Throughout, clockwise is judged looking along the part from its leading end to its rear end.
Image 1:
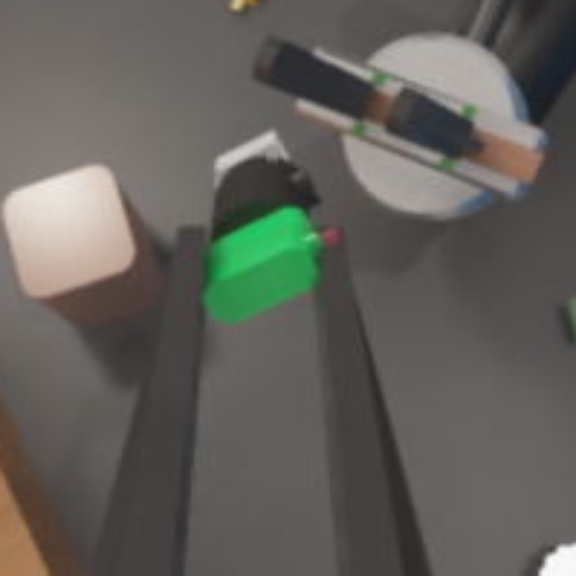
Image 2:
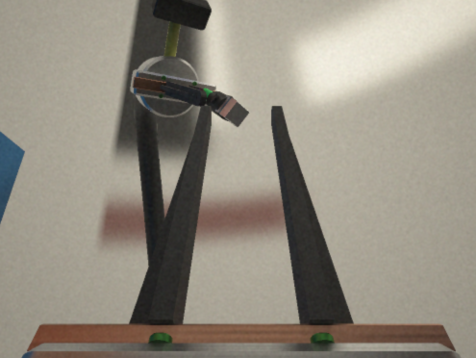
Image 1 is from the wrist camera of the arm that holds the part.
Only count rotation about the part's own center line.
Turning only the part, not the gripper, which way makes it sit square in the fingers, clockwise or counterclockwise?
Counterclockwise
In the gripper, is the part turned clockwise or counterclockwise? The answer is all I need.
Clockwise
